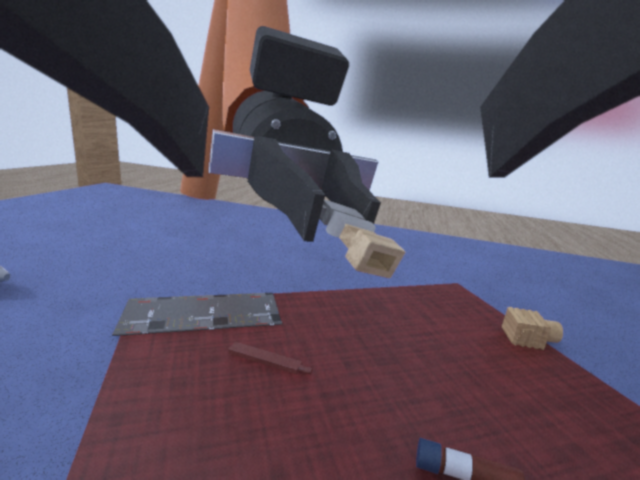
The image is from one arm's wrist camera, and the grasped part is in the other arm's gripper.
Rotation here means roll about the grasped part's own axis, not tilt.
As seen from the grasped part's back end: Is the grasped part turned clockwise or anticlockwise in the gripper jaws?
anticlockwise

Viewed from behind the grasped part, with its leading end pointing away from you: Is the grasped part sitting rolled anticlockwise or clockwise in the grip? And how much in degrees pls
11° anticlockwise
